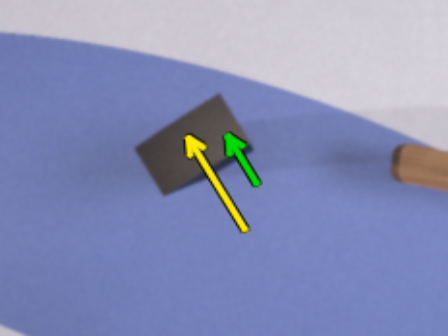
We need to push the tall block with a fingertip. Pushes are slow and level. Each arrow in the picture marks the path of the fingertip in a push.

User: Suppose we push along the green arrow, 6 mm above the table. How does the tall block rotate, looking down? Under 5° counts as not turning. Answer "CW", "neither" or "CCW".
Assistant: CCW
